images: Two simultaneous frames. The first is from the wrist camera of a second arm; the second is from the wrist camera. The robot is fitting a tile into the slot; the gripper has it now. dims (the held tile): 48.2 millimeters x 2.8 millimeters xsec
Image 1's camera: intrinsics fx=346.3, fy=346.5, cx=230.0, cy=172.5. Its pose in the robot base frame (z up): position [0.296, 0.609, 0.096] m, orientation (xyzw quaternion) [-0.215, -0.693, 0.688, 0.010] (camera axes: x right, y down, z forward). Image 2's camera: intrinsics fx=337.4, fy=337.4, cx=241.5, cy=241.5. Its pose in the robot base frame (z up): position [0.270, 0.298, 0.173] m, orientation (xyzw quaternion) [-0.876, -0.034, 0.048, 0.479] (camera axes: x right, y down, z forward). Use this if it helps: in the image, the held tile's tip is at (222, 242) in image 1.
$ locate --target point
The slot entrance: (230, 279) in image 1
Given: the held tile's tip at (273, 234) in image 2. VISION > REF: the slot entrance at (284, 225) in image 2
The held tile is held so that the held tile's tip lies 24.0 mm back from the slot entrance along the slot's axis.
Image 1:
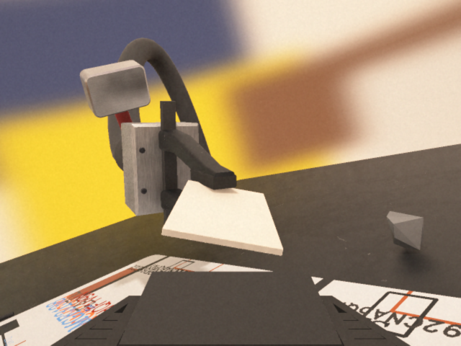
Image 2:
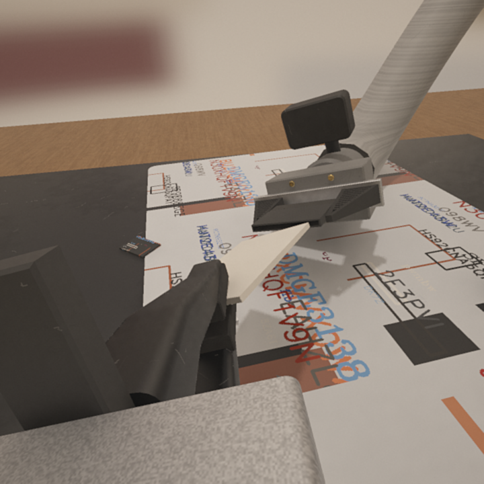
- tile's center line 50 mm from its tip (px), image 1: (224, 205)
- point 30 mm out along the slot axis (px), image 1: (230, 242)
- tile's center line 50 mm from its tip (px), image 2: (235, 270)
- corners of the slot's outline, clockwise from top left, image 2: (252, 226), (318, 220), (319, 225), (253, 230)
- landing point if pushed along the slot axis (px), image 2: (287, 221)
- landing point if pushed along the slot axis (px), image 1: (220, 271)
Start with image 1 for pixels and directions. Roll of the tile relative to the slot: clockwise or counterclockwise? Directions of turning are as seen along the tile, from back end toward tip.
counterclockwise
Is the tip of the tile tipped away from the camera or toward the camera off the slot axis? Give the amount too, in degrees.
0.0°
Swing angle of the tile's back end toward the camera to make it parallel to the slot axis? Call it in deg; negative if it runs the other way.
0.0
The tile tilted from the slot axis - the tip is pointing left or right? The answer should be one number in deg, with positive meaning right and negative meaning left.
0.0
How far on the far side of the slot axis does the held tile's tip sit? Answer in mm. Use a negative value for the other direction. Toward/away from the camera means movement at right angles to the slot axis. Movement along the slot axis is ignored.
-2.6
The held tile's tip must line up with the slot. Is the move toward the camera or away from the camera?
away
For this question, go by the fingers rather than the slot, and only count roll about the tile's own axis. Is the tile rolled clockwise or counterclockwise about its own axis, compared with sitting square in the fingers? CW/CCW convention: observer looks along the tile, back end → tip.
counterclockwise
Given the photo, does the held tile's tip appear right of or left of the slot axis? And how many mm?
left, 3.2 mm
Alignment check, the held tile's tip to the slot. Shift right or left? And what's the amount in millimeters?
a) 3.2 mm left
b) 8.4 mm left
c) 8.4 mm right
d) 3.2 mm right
d
